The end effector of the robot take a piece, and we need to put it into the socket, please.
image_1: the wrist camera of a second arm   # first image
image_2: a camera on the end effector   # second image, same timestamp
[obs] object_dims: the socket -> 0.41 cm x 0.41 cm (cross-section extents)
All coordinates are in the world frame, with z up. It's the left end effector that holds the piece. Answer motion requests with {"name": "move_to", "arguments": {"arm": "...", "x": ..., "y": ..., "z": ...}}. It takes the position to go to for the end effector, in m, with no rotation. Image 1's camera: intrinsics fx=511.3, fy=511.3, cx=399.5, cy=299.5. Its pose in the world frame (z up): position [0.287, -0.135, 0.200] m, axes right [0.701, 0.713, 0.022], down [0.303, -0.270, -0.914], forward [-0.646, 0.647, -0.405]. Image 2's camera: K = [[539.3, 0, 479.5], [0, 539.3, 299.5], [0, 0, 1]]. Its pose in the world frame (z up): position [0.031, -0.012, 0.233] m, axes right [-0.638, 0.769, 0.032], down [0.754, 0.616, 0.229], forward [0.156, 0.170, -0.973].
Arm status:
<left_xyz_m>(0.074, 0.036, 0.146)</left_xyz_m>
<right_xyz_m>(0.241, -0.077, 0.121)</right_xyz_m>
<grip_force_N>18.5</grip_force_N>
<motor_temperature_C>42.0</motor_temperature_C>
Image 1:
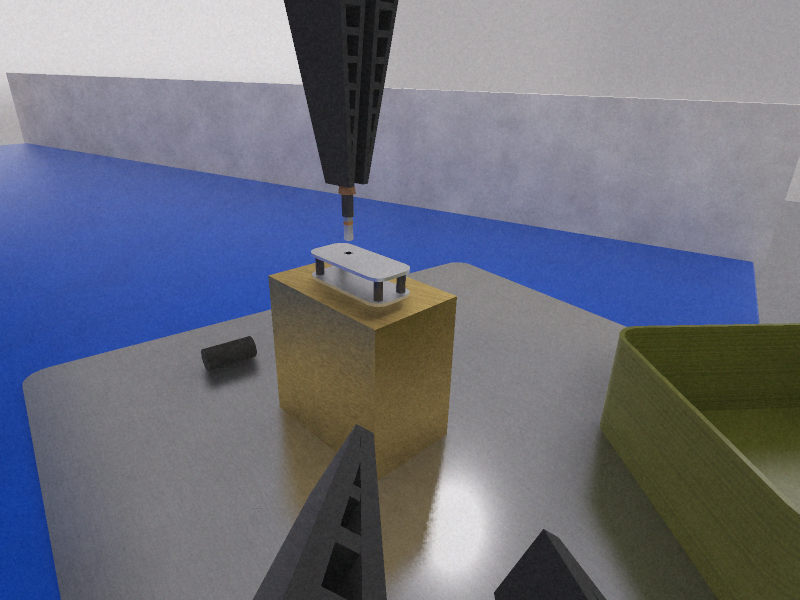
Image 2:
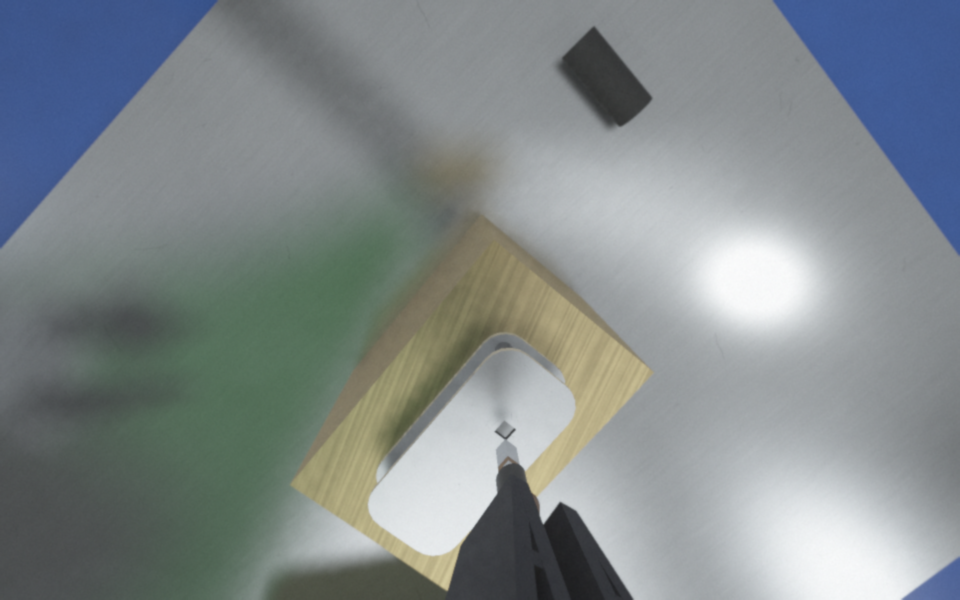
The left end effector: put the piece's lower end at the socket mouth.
{"name": "move_to", "arguments": {"arm": "left", "x": 0.073, "y": 0.036, "z": 0.138}}
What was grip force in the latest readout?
18.5 N
